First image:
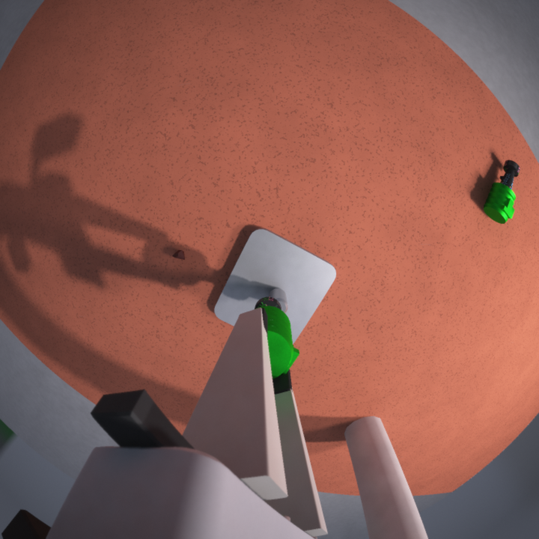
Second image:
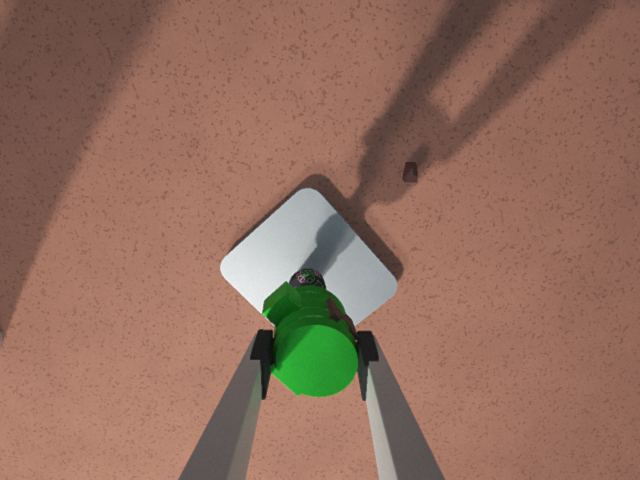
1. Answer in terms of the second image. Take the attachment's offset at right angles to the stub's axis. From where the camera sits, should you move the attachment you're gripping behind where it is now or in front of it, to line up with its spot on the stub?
Behind

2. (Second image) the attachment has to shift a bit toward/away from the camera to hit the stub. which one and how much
away, 9.1 mm

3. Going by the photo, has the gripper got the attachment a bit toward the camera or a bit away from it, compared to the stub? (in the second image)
A bit toward the camera, 9.1 mm.

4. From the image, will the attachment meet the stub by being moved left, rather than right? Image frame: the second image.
Yes

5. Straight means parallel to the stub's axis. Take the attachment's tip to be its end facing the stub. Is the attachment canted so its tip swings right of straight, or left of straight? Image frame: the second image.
Left
